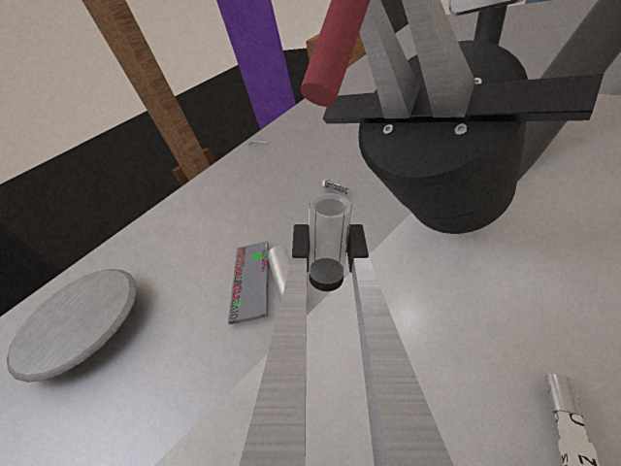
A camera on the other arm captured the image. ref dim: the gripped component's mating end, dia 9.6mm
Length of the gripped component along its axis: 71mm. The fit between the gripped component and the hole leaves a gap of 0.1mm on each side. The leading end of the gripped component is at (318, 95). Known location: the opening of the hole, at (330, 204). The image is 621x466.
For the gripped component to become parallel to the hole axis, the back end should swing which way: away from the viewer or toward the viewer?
toward
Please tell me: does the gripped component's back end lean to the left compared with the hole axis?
no
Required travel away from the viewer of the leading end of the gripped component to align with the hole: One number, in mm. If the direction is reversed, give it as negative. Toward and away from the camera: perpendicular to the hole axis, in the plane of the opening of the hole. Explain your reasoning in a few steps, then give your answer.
Tip at (318, 95), hole at (330, 204)
Gap along the axis ≈ 32.3 mm
Pushed straight in, it lands at (316, 200)
Its miss has a component of 4.0 px away from the viewer
Scale that way ≈ 1.7 px/mm
Offset = 4.0 / 1.7 = 2.4 mm
Answer: -2.4
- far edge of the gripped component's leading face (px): (313, 103)
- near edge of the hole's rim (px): (330, 213)
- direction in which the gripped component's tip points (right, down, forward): [-0.32, 0.95, -0.05]
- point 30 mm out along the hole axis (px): (335, 107)
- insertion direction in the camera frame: [0.00, 0.75, 0.66]
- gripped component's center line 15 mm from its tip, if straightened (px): (319, 22)
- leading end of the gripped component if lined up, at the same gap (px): (336, 98)
